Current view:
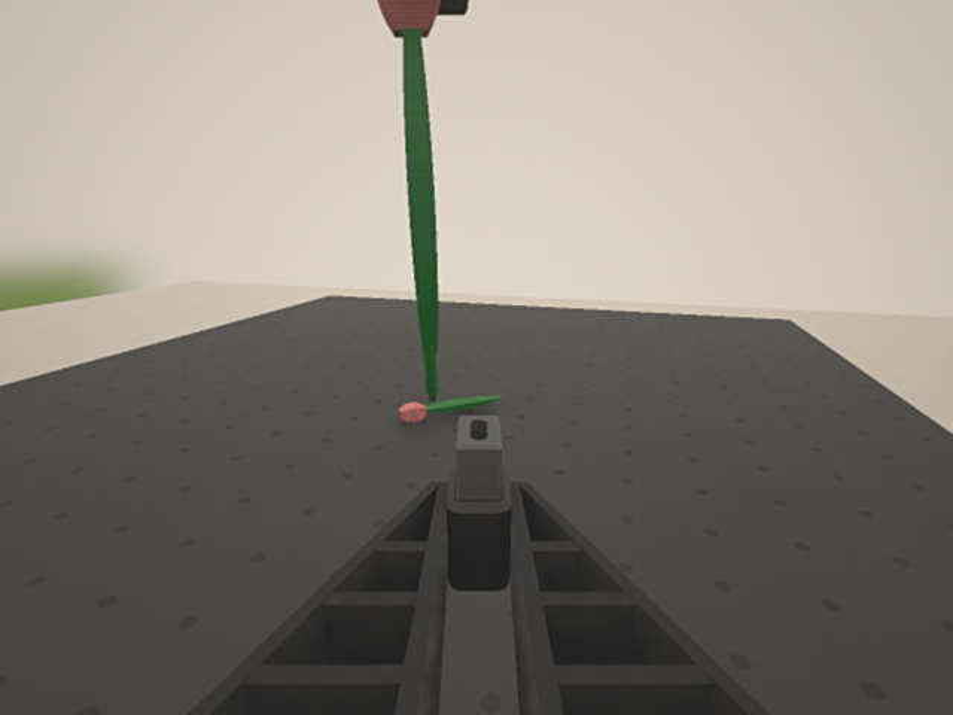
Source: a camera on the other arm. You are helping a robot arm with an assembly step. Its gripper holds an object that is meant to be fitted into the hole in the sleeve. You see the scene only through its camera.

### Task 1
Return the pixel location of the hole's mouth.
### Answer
(478, 429)
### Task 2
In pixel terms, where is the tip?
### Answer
(432, 396)
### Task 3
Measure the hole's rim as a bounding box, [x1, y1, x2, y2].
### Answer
[469, 419, 488, 440]
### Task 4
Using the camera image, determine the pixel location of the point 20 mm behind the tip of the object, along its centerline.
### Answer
(423, 250)
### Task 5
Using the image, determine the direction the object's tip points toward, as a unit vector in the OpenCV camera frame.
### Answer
[0.02, 0.93, 0.36]
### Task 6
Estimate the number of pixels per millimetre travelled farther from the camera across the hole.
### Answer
3.5
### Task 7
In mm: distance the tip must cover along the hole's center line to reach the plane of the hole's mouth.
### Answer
4.9 mm
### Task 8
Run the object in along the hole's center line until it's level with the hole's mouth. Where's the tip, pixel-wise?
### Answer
(433, 428)
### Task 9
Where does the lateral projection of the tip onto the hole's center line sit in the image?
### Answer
(478, 397)
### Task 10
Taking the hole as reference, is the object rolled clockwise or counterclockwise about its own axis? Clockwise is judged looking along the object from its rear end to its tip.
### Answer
Counterclockwise
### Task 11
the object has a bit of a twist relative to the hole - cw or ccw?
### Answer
ccw
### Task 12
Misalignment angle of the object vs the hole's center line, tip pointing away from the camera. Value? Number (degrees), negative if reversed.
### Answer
0
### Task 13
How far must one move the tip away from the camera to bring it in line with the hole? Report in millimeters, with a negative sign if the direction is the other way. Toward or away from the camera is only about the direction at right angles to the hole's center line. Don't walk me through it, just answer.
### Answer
-0.6
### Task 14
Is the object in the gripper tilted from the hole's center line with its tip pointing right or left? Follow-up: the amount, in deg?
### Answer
1° right
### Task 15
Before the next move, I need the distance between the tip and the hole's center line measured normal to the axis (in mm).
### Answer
6.4
